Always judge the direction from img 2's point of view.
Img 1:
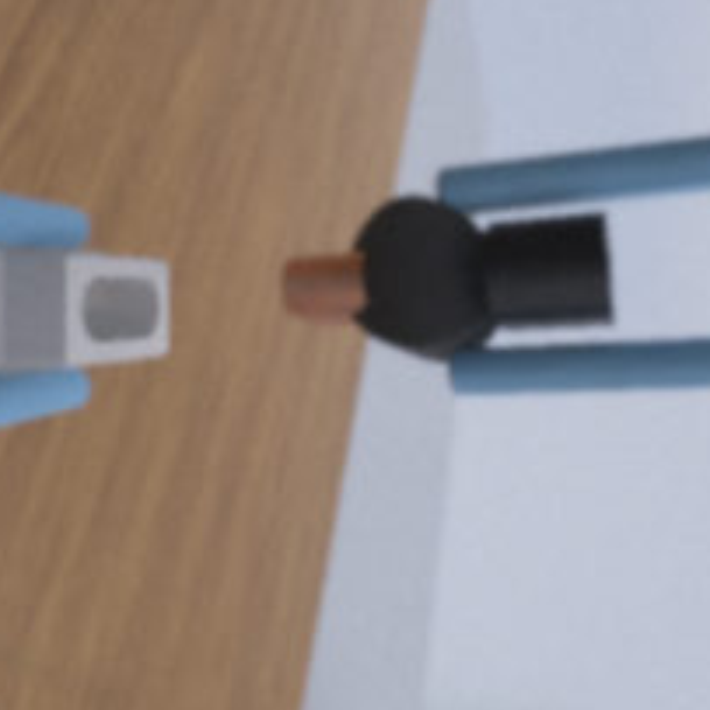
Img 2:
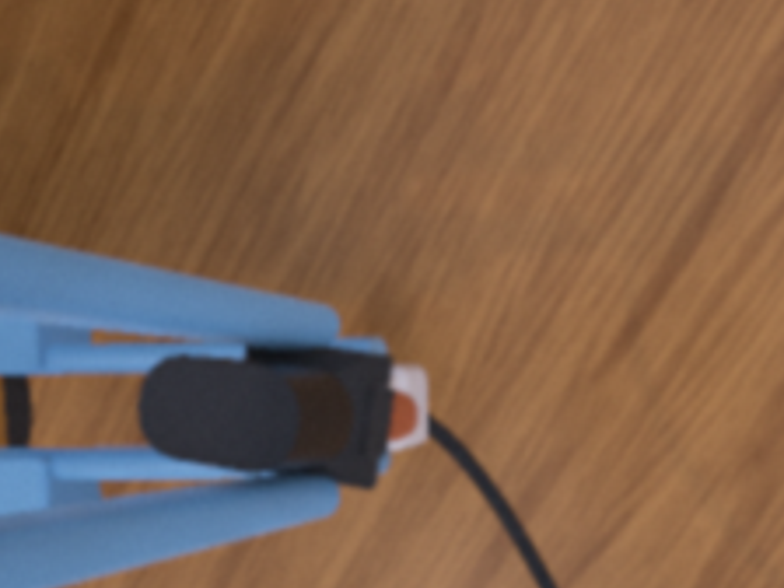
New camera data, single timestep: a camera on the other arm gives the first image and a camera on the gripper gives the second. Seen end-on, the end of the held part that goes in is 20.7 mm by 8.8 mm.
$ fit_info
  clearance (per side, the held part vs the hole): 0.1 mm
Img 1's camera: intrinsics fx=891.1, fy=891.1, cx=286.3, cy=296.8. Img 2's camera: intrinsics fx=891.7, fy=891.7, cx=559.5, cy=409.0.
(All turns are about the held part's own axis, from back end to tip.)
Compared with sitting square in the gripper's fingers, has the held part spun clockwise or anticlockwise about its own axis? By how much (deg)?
clockwise, 8 degrees

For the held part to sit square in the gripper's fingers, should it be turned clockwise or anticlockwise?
anticlockwise
